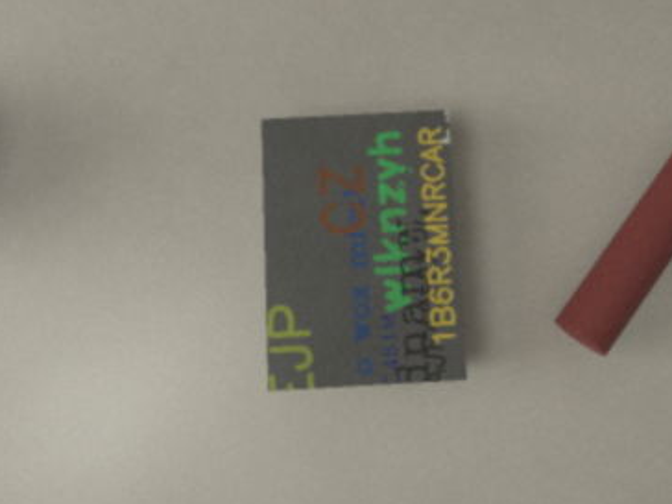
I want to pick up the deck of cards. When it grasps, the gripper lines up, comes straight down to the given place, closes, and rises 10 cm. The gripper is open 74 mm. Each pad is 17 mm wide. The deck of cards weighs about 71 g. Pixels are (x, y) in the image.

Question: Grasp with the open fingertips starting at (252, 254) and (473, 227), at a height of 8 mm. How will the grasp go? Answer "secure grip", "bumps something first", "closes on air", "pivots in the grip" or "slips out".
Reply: secure grip
